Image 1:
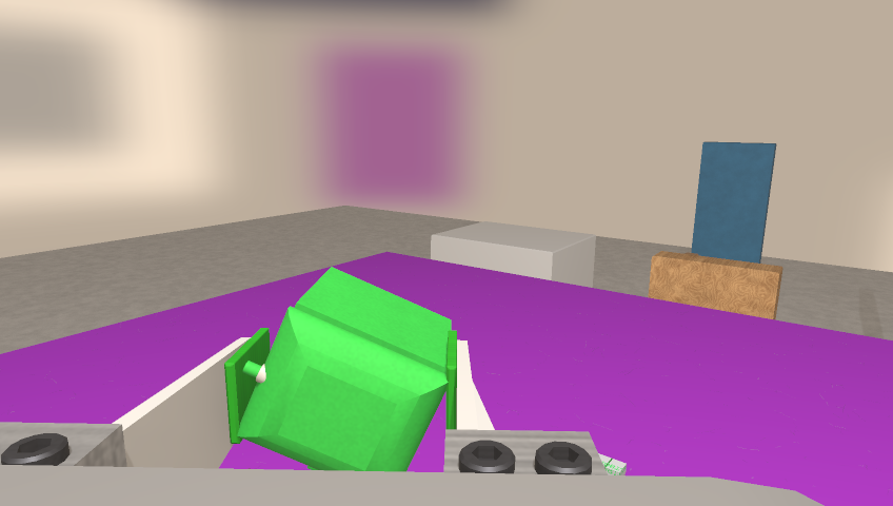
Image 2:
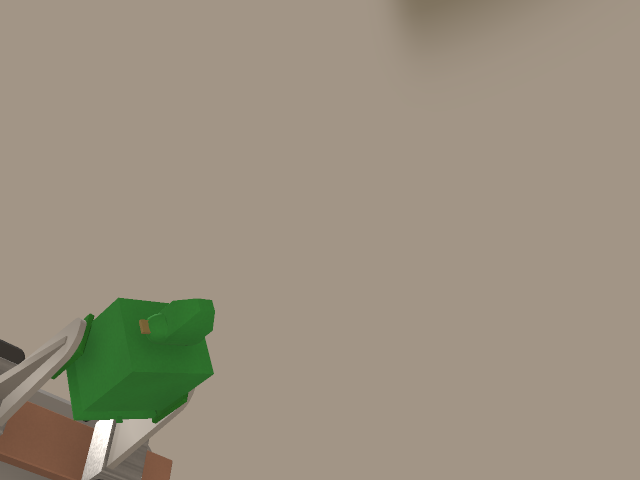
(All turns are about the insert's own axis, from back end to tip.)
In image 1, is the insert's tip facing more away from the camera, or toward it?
away
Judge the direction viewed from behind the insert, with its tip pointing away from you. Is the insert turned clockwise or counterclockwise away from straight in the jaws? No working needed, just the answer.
clockwise
